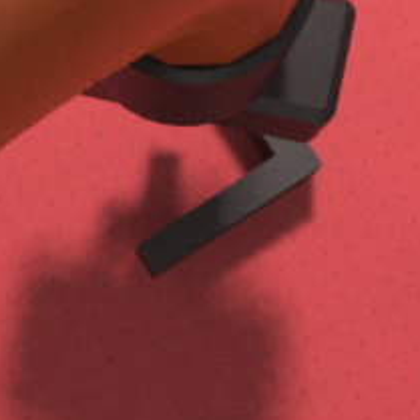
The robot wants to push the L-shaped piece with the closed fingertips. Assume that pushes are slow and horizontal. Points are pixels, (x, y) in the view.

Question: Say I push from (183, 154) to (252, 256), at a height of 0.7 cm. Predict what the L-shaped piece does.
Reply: It slides, and turns counterclockwise by about 40° (seen from above).
